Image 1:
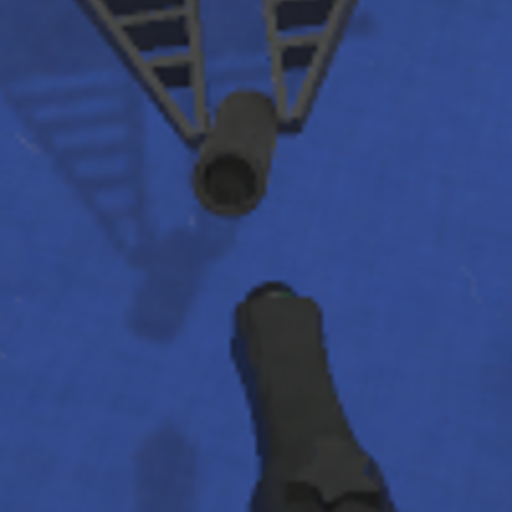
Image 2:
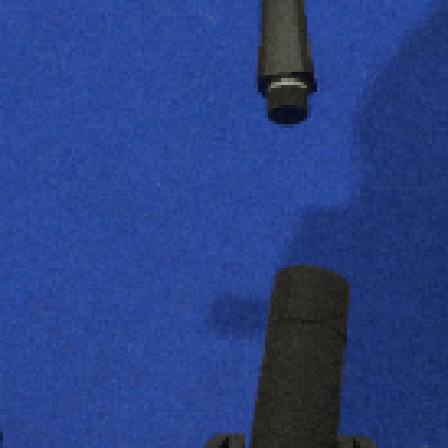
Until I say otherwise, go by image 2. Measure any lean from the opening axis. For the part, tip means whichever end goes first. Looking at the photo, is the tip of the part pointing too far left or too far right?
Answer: It's pointing too far right.
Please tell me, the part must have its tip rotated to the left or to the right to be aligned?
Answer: To the left.
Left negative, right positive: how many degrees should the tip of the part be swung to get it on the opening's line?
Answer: -11°
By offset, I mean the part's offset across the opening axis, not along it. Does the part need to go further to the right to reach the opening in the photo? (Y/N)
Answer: Y
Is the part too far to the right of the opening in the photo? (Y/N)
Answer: N
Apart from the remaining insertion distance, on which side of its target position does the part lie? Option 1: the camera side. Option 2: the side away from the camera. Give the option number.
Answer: 2
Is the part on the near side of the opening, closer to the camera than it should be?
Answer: No
